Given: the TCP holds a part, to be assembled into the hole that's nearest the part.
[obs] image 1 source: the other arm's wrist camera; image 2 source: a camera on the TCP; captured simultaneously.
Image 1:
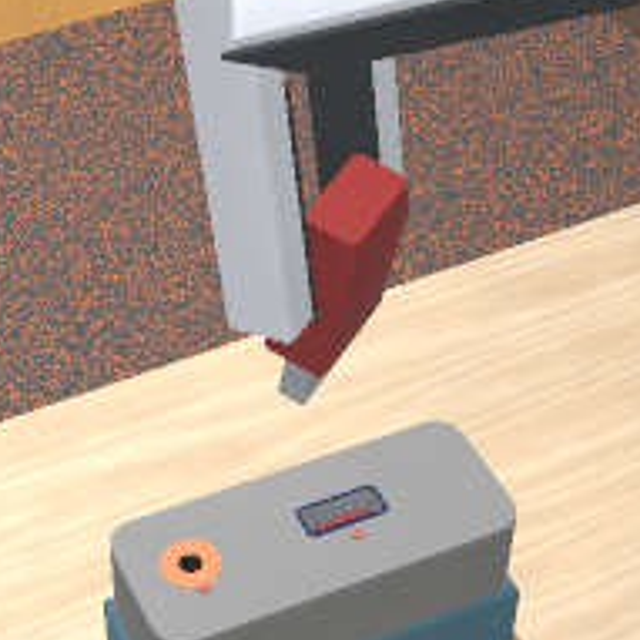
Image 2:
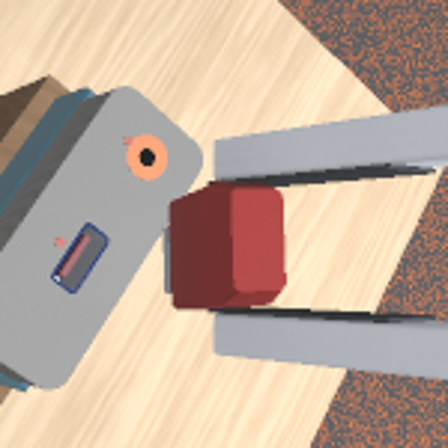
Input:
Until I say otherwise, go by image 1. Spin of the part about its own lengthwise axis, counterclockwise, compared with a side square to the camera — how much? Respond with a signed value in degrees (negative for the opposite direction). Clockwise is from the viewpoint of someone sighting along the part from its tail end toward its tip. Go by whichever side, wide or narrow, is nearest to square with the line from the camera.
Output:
-18.0

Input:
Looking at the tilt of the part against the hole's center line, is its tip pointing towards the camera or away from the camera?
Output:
Away

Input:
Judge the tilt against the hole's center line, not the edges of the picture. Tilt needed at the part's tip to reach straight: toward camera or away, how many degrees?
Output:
Toward, 8.9°

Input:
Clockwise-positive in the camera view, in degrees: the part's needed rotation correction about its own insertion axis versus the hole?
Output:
35.2°

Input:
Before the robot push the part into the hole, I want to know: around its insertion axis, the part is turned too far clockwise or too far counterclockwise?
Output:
Too far counterclockwise

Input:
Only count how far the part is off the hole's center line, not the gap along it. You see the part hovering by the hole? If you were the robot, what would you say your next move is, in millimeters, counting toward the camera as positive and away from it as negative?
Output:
+3.5 mm

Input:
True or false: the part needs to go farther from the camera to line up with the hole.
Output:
False

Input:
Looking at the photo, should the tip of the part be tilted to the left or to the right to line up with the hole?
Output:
To the right.

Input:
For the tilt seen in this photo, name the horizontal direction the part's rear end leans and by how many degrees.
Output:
Right, 8.0°

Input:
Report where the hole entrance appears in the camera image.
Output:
(342, 510)

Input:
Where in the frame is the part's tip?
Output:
(310, 373)

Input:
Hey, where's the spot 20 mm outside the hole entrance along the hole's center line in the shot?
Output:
(347, 421)

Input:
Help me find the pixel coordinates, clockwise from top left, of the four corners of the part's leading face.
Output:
(316, 340), (342, 354), (303, 407), (276, 392)

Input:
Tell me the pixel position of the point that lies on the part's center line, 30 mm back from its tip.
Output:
(345, 240)

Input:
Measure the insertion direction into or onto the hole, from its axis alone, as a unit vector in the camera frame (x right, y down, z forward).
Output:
[-0.02, 0.71, 0.71]

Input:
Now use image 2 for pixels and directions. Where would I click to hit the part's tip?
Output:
(175, 260)

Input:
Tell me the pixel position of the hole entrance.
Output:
(80, 258)

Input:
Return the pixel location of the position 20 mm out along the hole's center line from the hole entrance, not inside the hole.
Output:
(125, 257)

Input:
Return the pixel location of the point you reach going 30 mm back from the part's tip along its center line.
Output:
(237, 244)

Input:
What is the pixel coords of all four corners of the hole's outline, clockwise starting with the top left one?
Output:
(87, 224), (107, 240), (73, 291), (53, 277)

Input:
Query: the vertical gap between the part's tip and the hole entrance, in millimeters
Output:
26.2 mm

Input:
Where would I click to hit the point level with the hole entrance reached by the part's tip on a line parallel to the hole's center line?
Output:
(111, 260)

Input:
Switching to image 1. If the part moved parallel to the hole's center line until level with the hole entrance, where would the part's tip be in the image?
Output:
(305, 492)
